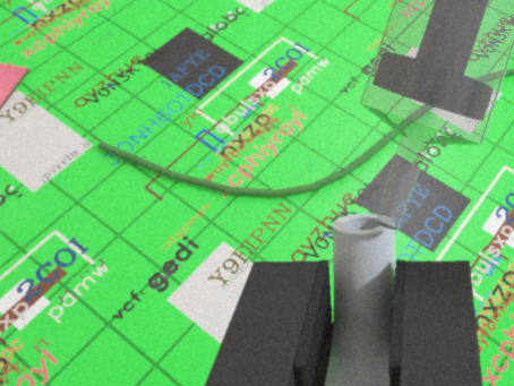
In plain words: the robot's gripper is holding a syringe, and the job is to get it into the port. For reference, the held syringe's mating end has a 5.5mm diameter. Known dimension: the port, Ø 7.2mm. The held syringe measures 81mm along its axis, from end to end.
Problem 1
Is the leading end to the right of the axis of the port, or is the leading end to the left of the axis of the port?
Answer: right
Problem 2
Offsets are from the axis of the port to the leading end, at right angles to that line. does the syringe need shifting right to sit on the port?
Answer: no
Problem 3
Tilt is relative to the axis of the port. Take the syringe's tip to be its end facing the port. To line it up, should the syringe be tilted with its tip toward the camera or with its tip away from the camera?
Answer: Tilt it 9° with its tip away from the camera.
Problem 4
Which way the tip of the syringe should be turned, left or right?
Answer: It should be turned to the right.
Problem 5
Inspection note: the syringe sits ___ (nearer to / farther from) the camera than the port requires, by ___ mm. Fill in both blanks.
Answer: Nearer to, 6.7 mm
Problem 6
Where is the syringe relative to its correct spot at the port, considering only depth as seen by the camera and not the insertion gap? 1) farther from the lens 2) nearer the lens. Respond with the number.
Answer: 2
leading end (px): (386, 225)
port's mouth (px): (363, 223)
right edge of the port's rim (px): (382, 222)
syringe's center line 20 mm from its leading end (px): (421, 121)
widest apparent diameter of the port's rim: 38 px
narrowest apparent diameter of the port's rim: 12 px
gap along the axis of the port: 1.7 mm
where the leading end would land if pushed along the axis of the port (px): (386, 234)
